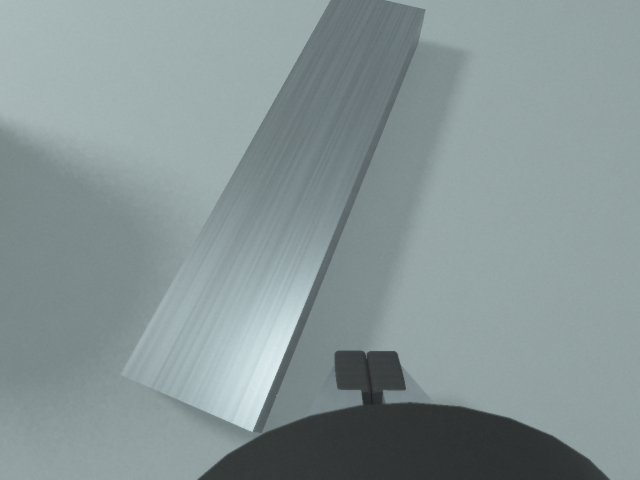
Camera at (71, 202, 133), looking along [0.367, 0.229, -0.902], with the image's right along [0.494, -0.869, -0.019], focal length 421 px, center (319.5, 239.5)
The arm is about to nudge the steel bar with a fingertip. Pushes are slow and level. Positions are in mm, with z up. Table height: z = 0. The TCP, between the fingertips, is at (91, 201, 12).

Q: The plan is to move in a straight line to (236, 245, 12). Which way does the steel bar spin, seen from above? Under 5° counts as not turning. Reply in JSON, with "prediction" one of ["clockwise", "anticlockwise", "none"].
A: {"prediction": "none"}
